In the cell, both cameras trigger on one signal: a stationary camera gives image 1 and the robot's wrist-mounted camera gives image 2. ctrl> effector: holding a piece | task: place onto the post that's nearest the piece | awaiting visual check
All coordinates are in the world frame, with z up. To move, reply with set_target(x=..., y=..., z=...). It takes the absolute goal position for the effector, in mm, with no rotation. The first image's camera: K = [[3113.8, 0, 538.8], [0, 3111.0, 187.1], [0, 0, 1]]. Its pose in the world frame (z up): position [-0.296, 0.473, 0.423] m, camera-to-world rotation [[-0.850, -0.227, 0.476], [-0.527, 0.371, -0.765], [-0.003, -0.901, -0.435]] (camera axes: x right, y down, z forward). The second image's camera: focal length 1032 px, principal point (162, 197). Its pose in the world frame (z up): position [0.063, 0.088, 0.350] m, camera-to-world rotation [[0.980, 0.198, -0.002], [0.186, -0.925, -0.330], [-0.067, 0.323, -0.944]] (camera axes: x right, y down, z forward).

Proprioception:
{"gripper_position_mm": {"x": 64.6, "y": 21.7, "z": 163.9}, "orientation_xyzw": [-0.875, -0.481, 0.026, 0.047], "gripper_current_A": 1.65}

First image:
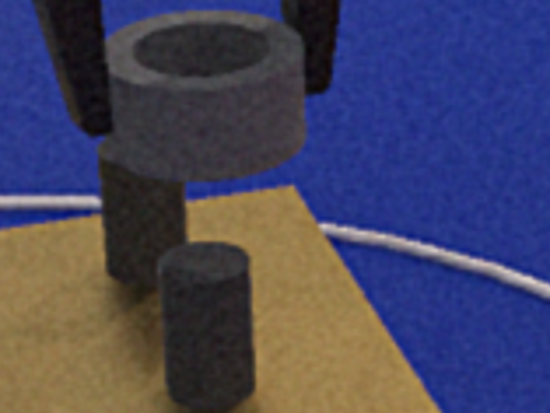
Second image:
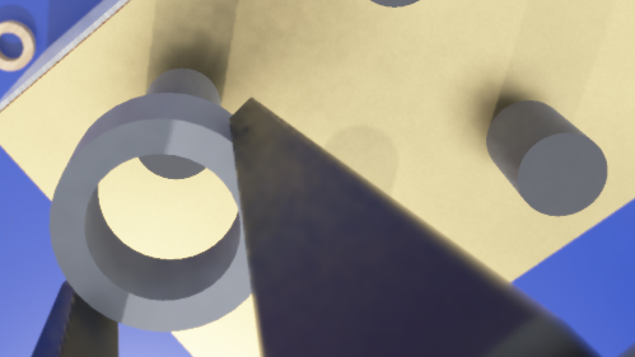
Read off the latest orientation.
[-0.875, -0.481, 0.026, 0.047]
